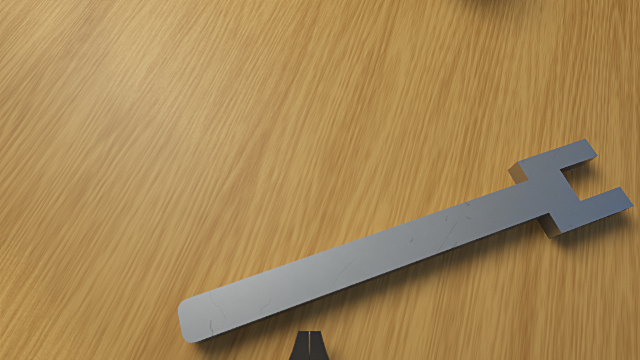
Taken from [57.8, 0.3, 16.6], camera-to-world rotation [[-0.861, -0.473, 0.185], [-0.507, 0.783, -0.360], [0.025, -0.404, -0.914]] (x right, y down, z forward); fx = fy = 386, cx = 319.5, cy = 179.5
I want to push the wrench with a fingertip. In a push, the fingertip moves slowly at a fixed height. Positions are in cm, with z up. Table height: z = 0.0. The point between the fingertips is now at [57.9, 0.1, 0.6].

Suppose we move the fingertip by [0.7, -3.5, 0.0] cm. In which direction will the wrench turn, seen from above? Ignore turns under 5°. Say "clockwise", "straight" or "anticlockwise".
clockwise

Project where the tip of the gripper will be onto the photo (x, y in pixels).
[339, 255]

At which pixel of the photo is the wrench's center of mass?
[431, 236]

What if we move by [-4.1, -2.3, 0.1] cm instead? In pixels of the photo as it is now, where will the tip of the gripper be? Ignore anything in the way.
[431, 347]
